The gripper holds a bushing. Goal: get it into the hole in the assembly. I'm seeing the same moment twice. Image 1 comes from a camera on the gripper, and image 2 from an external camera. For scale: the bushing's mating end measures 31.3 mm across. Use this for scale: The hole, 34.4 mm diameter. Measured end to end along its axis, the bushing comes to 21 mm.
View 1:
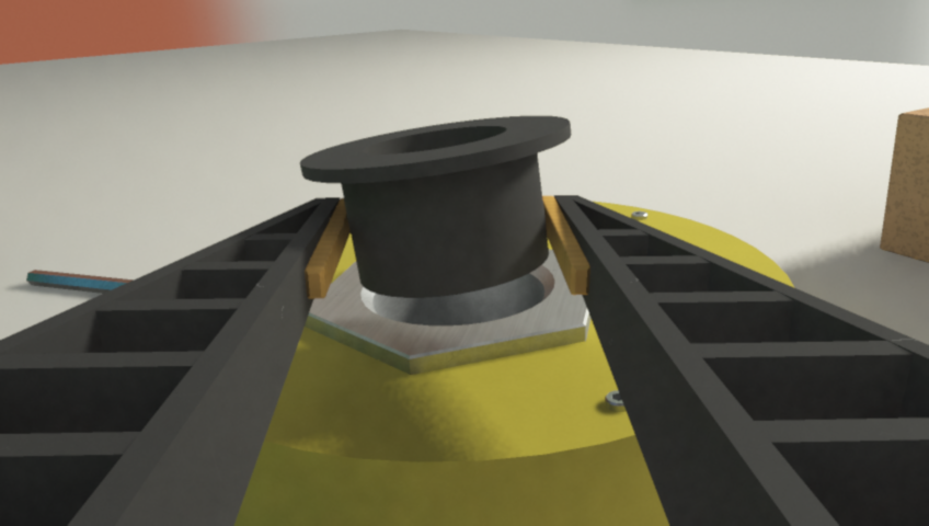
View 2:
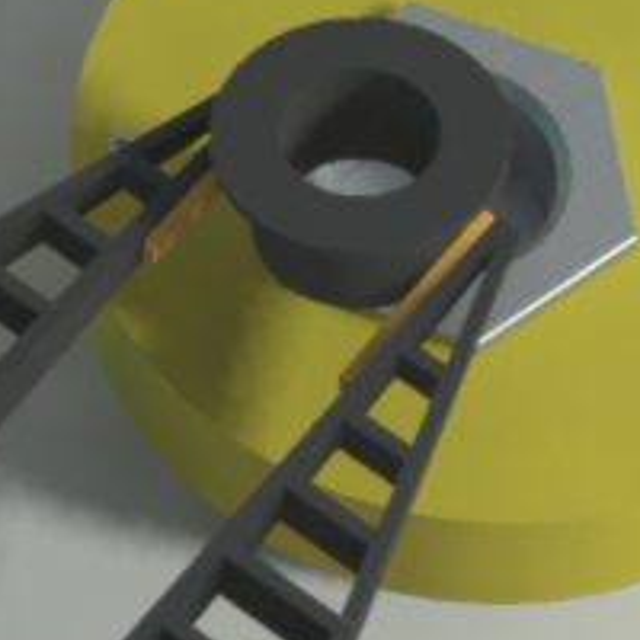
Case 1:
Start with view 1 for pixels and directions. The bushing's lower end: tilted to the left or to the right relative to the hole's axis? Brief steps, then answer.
Lower end at (454, 263)
20 mm back along its center line: (435, 142)
If it were straight, that would be at (445, 143)
The difference has a component of 9.8 px to the left
At about 6.41 px/mm, that's 9.8 / 6.41 = 1.5 mm
Its back end leans asin(1.5 / 20) = 4° that way, so its lower end points to the right
Answer: right

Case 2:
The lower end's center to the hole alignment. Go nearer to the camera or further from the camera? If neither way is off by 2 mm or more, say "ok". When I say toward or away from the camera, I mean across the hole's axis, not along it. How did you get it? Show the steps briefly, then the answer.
View 1: lower end at (454, 263), hole at (457, 284)
View 2: lower end at (359, 221), hole at (443, 167)
Let g be the gap along the axis, d the offset away from view 1's camera, and s the offset to the right in view 1
s ≈ -0.4 mm
In view 1 it looks 3.4 mm out along the axis: 0.93 g + 0.38 d = 3.4
In view 2 it looks -8.8 mm out along the axis: 0.55 g + 0.72 d - 0.42 s = -8.8
Solving: g = 12.7 mm, d = -22.2 mm
Answer: further

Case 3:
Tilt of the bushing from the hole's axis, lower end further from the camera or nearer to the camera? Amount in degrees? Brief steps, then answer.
Lower end at (454, 263)
20 mm back along its center line: (435, 142)
If it were straight, that would be at (445, 143)
The difference has a component of 1.6 px further from the camera
At about 1.25 px/mm, that's 1.6 / 1.25 = 1.3 mm
Its back end leans asin(1.3 / 20) = 4° that way, so its lower end points nearer to the camera
Answer: 4° nearer

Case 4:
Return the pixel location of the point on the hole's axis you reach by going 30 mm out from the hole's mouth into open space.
(446, 133)

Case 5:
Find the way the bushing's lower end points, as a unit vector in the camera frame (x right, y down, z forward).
[0.14, 0.95, 0.29]

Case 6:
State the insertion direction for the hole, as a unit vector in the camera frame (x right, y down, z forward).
[0.07, 0.93, 0.35]

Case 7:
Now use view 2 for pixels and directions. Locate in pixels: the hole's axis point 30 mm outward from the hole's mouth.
(454, 53)

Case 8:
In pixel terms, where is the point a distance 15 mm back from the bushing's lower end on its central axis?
(359, 156)

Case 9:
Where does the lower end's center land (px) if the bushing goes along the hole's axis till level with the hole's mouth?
(356, 267)

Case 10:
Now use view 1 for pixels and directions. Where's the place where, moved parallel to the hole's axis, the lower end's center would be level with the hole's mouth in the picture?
(459, 332)

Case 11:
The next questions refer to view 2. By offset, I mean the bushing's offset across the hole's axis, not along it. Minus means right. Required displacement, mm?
-11.6 mm

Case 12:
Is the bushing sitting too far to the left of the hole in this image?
Yes
